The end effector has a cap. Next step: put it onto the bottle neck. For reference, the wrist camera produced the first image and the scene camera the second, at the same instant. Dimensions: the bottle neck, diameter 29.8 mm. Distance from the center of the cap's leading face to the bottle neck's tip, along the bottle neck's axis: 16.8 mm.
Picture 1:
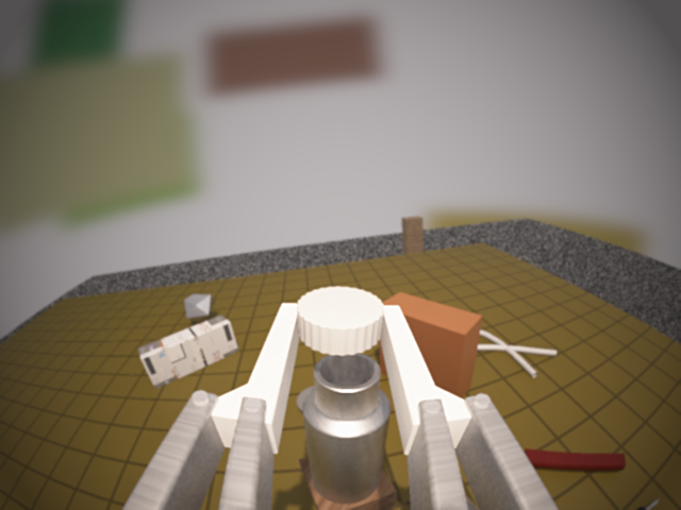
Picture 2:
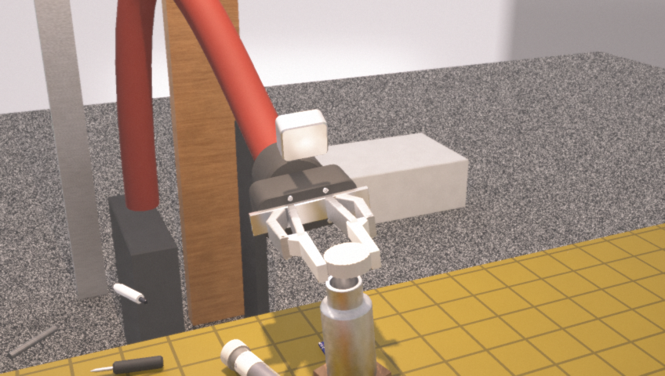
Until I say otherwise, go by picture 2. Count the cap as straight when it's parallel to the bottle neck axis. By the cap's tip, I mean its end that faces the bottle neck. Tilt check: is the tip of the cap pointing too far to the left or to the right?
right
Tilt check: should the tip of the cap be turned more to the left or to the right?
left
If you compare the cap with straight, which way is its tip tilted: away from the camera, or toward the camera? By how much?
Toward the camera, 4 degrees
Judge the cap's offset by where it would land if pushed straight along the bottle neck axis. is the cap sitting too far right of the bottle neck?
yes
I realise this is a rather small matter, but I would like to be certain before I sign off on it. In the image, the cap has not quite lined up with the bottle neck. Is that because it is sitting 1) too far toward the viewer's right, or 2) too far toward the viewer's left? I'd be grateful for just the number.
1
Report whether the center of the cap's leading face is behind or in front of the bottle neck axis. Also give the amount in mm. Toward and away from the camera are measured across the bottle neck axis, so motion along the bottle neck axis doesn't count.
in front, 6.1 mm
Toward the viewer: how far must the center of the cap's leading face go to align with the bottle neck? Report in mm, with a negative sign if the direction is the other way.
-6.1
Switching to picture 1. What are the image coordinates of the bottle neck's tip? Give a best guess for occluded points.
(347, 369)
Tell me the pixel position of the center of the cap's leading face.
(339, 329)
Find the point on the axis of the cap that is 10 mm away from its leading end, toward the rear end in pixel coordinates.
(340, 310)
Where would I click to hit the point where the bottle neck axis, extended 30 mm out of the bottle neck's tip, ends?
(347, 309)
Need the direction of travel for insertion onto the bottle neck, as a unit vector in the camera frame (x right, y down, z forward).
[0.00, 0.97, 0.25]
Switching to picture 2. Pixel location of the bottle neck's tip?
(343, 281)
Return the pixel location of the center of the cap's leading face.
(348, 267)
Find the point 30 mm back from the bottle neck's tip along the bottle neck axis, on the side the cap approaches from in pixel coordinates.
(340, 249)
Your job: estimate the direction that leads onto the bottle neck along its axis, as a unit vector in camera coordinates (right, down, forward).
[0.08, 0.90, 0.43]
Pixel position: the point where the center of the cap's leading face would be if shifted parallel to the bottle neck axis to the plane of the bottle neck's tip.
(350, 285)
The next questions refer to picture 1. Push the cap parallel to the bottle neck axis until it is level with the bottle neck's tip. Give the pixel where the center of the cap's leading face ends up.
(339, 360)
